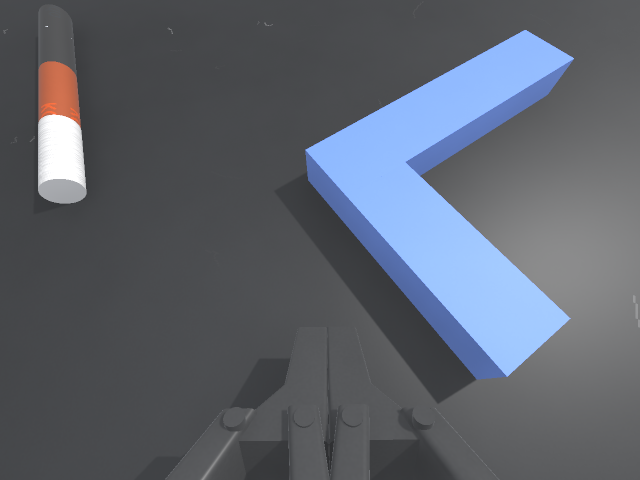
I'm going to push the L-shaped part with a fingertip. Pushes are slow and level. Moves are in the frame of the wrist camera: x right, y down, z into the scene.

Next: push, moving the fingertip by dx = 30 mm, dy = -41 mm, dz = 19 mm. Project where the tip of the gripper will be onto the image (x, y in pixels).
(404, 228)

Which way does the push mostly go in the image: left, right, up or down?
up

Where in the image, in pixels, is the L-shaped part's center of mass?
(441, 162)

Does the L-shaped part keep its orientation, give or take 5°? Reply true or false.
true
